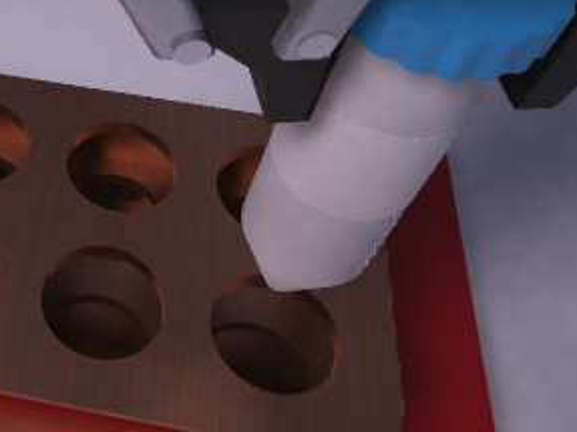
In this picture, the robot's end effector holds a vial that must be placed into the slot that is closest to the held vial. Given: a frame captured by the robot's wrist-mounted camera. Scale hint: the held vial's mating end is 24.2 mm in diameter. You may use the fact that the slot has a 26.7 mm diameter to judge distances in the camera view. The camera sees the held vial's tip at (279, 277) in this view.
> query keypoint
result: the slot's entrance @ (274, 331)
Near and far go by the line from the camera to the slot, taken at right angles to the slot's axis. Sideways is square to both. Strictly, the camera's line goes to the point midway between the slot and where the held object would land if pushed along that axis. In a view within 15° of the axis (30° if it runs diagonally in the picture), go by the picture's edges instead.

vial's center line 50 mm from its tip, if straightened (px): (349, 127)

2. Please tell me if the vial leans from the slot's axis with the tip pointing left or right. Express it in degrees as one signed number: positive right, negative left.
-2

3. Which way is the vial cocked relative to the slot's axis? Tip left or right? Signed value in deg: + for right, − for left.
-2
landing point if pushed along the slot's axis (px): (267, 303)

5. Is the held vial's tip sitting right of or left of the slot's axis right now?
left

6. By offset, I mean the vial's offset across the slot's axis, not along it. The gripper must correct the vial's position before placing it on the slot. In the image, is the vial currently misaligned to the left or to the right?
To the left
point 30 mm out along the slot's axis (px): (310, 258)
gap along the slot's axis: 11.1 mm

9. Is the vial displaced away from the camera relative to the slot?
Yes
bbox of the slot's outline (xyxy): [210, 274, 339, 394]

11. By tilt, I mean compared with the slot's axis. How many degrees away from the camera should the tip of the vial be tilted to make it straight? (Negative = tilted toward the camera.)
-3°

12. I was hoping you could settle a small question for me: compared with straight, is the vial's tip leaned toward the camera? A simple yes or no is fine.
No
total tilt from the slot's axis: 3°
